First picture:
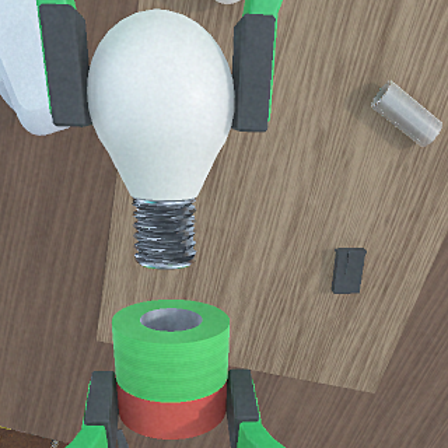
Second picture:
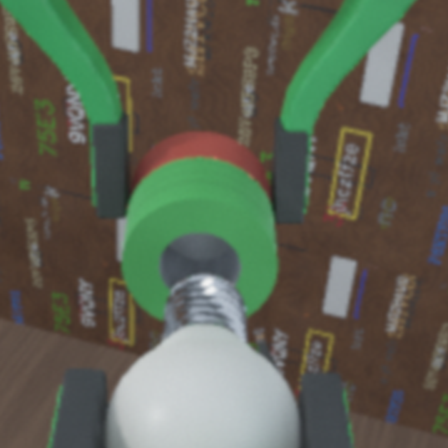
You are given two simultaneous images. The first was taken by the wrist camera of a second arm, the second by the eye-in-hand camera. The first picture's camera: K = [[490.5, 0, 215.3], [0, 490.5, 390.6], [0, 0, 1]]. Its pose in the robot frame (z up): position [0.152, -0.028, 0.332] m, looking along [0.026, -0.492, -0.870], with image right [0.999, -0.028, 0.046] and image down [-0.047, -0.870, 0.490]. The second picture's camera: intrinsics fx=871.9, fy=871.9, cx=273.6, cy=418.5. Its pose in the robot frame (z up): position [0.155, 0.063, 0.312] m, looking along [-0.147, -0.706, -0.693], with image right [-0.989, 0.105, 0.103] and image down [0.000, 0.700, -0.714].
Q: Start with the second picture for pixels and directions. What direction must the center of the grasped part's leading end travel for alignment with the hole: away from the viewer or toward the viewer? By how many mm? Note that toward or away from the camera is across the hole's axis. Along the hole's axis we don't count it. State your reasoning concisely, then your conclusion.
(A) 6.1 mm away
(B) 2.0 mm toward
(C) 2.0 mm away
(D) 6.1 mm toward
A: The second picture: leading end at [205, 306], hole at [200, 267]
The first picture: leading end at [165, 261], hole at [171, 319]
Let g be the gap along the axis, d the offset away from the second picture's camera, and s the offset to the right in the second picture
s ≈ 1.0 mm
In the second picture it looks 6.5 mm out along the axis: 0.56 g + 0.83 d = 6.5
In the first picture it looks 12.8 mm out along the axis: 0.93 g + 0.37 d = 12.8
Solving: g = 14.6 mm, d = -2.0 mm
=> C
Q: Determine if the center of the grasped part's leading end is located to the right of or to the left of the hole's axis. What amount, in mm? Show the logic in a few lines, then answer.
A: Leading end at [205, 306], hole at [200, 267]
Gap along the axis ≈ 14.6 mm
Pushed straight in, it lands at [205, 259]
Its miss has a component of 5.7 px to the right
Scale that way ≈ 5.48 px/mm
Offset = 5.7 / 5.48 = 1.0 mm
=> right, 1.0 mm
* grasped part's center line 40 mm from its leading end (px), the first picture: [160, 43]
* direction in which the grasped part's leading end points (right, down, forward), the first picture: [-0.03, 0.87, 0.50]
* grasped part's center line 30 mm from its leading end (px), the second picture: [203, 430]
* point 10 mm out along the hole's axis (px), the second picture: [199, 300]
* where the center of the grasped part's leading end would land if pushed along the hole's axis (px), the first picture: [167, 322]
